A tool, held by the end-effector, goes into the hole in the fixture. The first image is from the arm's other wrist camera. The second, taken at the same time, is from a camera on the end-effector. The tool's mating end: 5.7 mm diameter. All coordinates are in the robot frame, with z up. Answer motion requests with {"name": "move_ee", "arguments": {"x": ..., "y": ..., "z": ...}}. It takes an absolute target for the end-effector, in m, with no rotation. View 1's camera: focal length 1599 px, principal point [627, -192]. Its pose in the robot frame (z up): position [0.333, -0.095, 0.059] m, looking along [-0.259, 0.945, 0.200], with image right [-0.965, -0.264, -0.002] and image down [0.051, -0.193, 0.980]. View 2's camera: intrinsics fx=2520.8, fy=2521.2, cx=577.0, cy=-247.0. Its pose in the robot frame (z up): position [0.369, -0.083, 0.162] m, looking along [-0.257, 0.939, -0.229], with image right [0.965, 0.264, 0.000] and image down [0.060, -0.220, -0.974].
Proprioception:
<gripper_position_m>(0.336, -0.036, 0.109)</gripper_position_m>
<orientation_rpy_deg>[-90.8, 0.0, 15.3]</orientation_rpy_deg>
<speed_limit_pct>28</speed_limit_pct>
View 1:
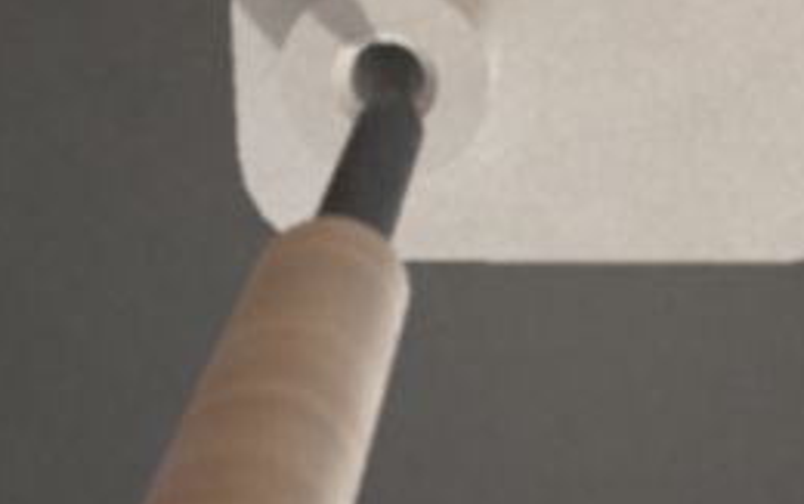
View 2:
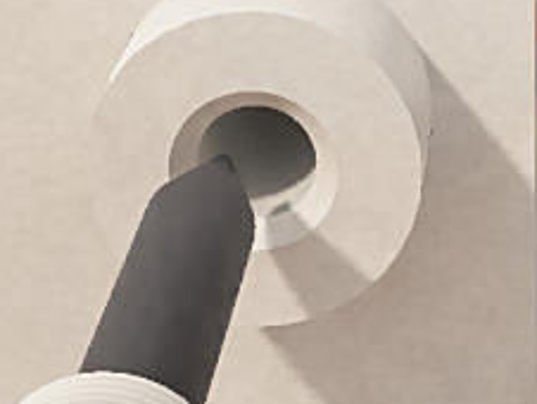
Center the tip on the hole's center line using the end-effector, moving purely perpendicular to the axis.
{"name": "move_ee", "arguments": {"x": 0.338, "y": -0.036, "z": 0.108}}

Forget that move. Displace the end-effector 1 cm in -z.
{"name": "move_ee", "arguments": {"x": 0.336, "y": -0.036, "z": 0.099}}
